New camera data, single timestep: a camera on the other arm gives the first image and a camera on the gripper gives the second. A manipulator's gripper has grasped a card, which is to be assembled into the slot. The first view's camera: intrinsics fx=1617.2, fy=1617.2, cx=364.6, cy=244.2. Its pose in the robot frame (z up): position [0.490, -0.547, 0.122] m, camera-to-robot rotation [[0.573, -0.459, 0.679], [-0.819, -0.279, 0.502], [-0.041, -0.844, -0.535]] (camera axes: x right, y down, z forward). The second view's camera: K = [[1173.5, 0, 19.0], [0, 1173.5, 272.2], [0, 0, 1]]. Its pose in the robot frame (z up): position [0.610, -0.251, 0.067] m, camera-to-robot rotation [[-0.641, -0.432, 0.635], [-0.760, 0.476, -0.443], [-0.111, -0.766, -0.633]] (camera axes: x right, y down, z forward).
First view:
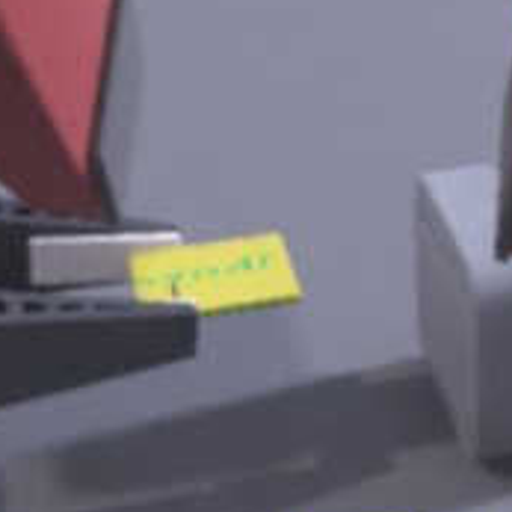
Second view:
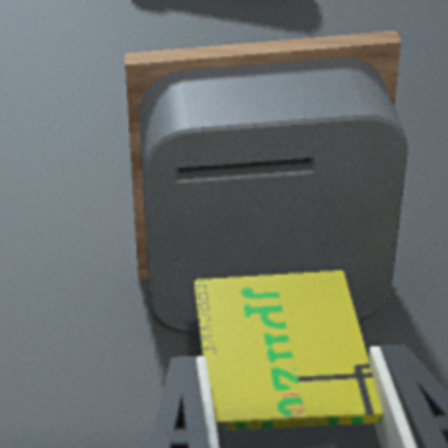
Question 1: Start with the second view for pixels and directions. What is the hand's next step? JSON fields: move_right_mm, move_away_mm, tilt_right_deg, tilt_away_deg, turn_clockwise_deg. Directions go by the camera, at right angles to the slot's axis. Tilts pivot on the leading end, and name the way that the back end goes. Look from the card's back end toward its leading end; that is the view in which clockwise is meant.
{"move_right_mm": -0.1, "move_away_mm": 0.0, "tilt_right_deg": 0, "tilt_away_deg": 0, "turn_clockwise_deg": 0}
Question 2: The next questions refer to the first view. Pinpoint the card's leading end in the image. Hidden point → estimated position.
[289, 266]
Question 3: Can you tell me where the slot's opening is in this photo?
[435, 242]
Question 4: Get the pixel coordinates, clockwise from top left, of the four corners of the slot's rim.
[420, 208], [451, 268], [451, 279], [420, 219]
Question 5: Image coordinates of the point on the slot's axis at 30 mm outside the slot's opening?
[295, 265]
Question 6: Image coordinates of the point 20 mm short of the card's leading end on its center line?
[193, 281]
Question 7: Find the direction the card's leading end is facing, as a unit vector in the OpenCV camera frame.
[0.97, -0.15, 0.17]
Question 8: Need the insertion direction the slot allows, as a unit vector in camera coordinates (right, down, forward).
[0.97, -0.16, 0.17]
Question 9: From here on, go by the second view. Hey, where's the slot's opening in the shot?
[245, 170]
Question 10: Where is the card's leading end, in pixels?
[267, 279]
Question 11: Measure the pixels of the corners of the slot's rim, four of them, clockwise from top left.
[177, 169], [312, 159], [312, 171], [178, 181]
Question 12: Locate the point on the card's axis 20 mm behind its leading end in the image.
[285, 364]
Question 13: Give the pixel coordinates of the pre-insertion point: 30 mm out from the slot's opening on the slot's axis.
[266, 274]
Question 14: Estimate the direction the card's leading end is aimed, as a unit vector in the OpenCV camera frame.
[0.03, -0.64, 0.77]
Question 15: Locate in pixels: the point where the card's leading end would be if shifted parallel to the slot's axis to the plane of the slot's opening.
[245, 170]
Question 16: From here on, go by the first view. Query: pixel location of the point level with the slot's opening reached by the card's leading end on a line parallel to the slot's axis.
[435, 243]
